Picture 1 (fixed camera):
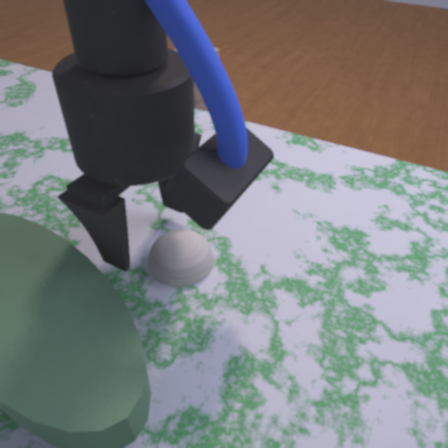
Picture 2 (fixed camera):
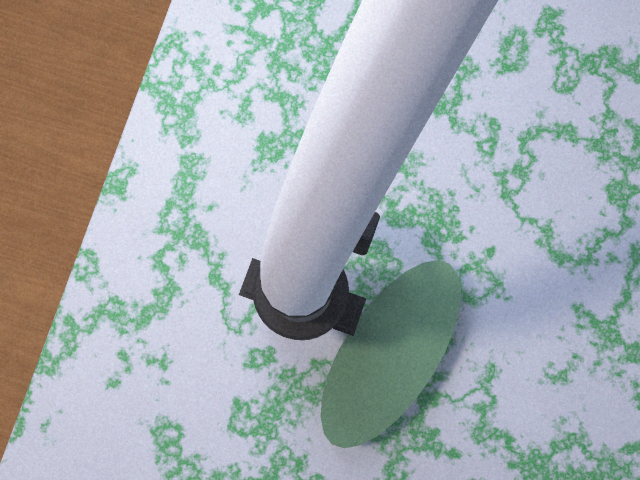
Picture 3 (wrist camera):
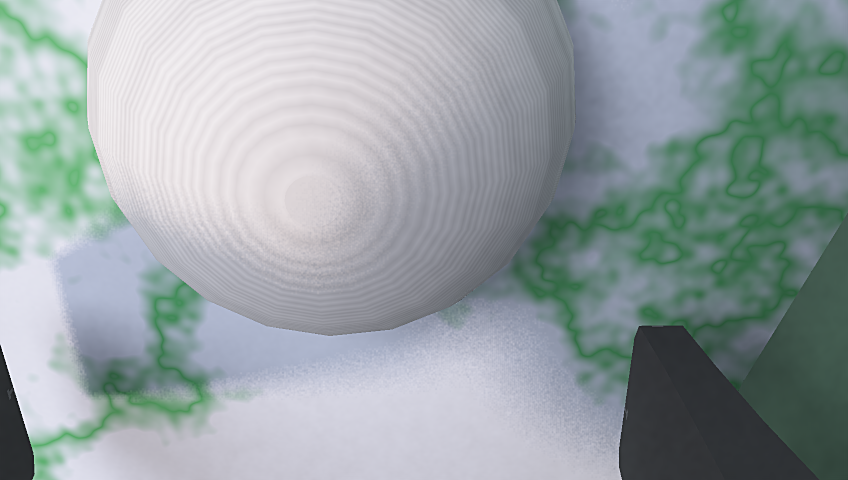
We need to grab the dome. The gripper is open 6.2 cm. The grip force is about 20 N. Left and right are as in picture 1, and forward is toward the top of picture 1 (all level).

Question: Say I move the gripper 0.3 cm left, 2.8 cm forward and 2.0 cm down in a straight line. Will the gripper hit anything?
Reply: Yes.
